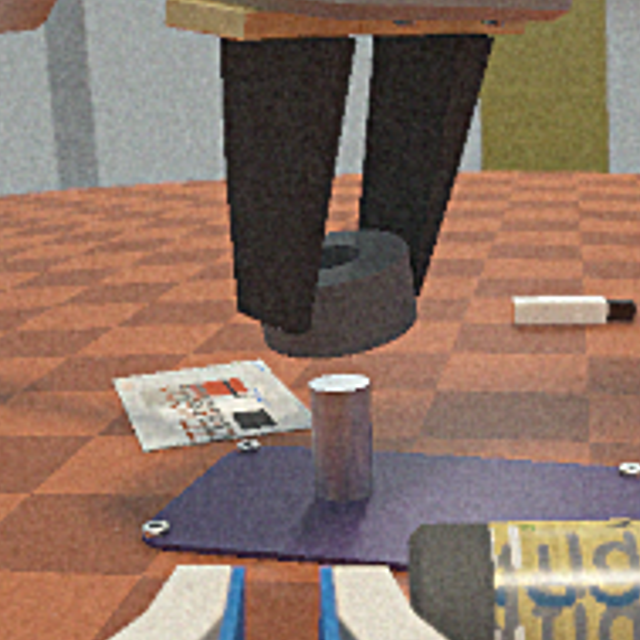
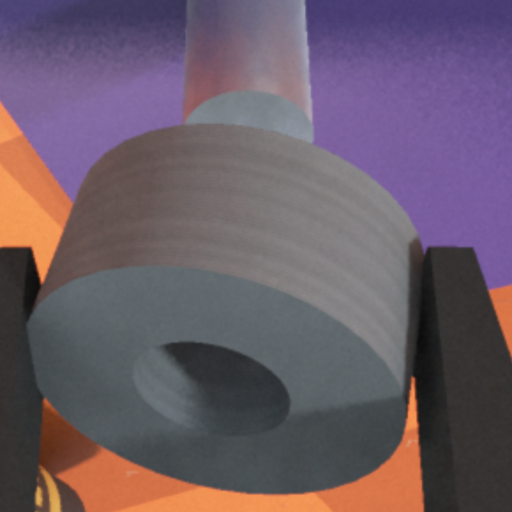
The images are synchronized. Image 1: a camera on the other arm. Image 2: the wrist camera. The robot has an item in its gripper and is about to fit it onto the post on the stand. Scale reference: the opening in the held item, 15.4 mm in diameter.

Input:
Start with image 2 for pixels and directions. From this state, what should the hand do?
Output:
Tilt the item's rear end 12° to the right, pivoting on its leading end. Move the item 1.5 mm nearer to the camera. Then slide it straight on.
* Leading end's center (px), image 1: (340, 325)
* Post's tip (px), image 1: (339, 382)
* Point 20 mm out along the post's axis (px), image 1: (335, 302)
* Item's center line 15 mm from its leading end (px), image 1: (330, 267)
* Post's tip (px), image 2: (247, 137)
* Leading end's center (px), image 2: (247, 246)
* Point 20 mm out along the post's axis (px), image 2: (249, 281)
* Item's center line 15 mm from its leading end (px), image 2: (216, 367)
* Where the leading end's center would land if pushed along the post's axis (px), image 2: (246, 146)
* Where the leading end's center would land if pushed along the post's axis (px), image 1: (343, 383)
